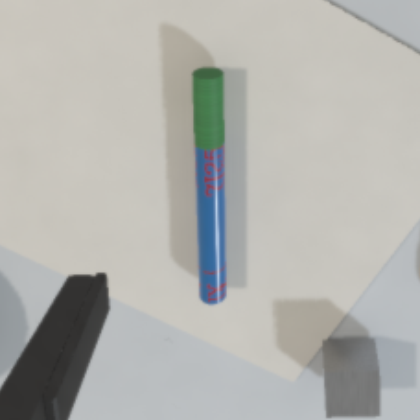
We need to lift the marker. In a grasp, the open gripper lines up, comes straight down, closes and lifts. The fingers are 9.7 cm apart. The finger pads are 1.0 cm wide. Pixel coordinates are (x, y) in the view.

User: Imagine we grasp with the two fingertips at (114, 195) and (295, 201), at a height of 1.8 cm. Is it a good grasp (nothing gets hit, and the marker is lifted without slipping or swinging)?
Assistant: No
